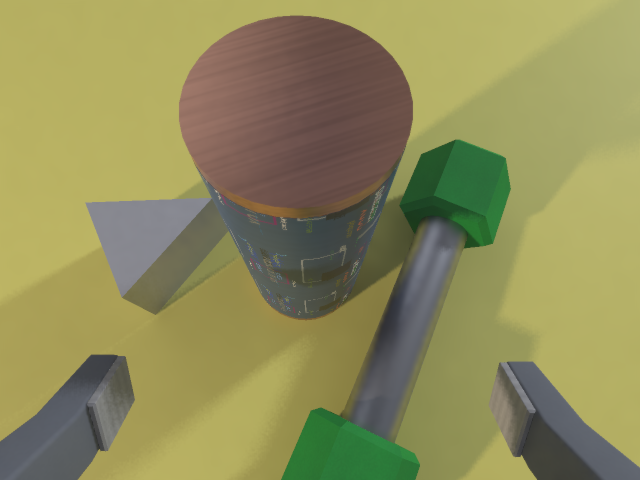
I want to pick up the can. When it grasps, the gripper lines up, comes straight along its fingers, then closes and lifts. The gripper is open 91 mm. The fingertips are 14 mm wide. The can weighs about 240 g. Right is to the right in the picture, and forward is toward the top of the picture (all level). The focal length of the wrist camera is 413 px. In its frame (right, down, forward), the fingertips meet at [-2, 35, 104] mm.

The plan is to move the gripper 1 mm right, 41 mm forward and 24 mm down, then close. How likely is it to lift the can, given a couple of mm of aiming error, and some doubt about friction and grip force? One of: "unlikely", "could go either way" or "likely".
could go either way
